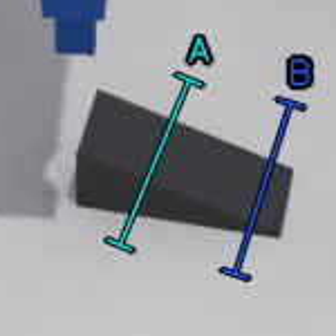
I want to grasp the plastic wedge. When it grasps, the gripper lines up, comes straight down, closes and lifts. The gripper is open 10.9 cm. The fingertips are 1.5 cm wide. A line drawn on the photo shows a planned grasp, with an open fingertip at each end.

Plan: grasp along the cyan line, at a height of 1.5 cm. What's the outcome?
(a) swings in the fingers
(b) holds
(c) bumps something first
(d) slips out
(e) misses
b
